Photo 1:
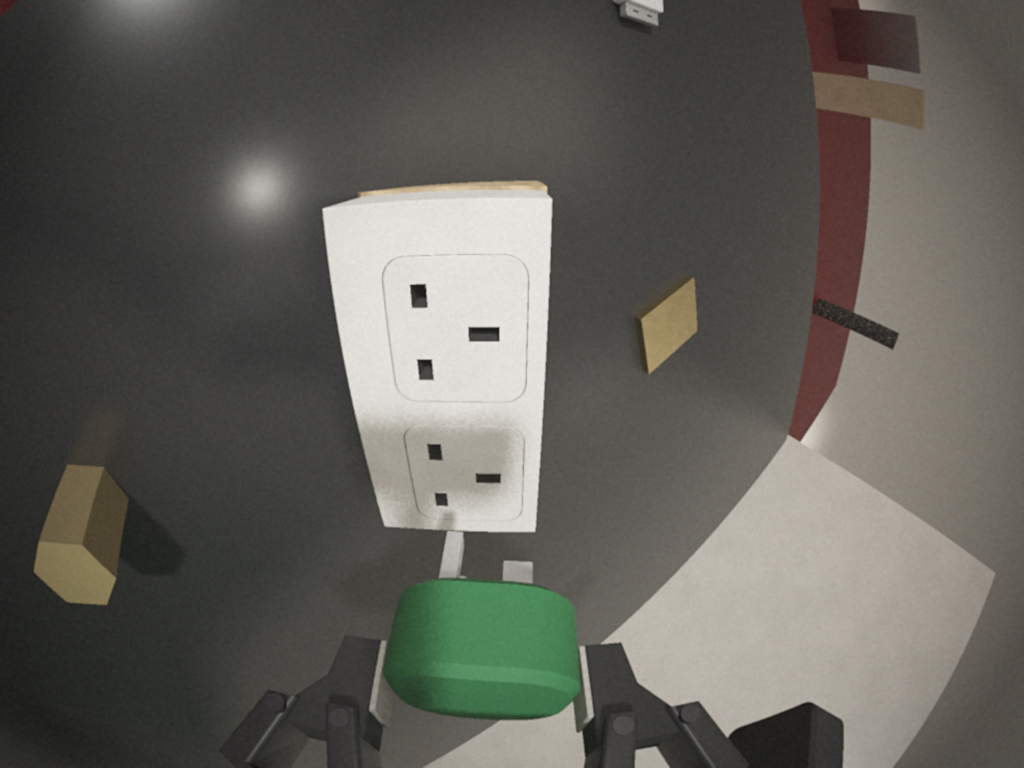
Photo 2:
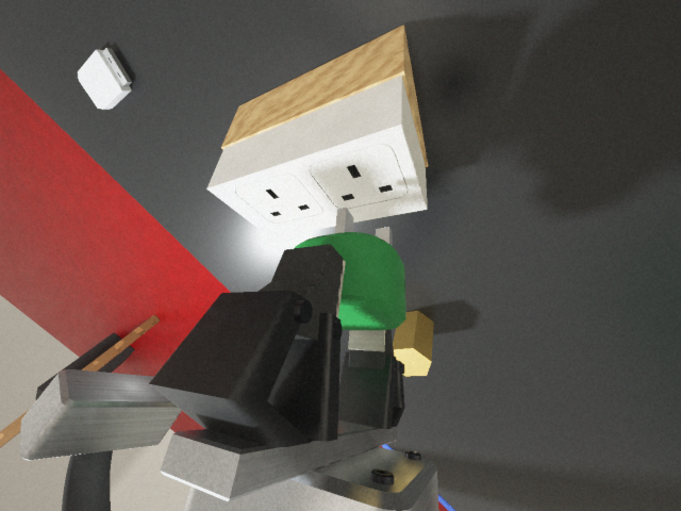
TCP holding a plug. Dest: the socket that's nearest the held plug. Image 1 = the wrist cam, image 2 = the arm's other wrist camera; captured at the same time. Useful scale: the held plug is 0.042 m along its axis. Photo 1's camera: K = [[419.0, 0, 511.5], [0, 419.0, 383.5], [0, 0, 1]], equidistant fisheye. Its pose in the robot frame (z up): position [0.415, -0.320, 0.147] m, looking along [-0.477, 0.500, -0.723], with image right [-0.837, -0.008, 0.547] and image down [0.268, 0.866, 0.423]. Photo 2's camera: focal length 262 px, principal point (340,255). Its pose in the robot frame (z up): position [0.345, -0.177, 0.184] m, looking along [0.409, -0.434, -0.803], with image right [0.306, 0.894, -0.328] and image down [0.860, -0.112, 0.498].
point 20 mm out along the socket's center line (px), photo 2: (356,213)
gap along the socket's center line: 32.5 mm
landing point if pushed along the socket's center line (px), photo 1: (495,485)
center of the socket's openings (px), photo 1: (466,477)
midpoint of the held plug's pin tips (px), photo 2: (352,222)
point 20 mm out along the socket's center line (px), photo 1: (460,522)
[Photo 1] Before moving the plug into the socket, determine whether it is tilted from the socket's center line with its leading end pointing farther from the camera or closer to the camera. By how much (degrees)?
closer, 1°
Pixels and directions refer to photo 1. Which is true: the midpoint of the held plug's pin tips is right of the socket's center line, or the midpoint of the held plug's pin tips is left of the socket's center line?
right
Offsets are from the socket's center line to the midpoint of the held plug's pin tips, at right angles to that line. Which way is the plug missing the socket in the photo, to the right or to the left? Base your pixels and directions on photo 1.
It's missing it to the right.
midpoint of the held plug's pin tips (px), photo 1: (491,562)
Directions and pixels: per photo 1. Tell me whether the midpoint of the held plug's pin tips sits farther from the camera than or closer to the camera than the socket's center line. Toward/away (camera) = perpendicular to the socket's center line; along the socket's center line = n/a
farther
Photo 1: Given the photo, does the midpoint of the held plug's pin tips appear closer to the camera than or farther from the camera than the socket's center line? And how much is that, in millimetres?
farther, 2.3 mm
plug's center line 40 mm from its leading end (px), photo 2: (346,314)
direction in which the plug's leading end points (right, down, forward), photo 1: [0.03, -0.51, 0.86]
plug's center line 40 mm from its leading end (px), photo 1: (480,695)
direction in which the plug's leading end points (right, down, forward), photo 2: [0.08, -0.90, 0.43]
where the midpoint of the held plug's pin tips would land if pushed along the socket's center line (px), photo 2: (358,166)
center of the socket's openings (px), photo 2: (359,181)
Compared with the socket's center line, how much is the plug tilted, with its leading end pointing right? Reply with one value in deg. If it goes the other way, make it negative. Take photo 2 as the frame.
-1
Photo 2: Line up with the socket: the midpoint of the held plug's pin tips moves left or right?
right
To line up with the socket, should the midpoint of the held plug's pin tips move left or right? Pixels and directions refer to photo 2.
right
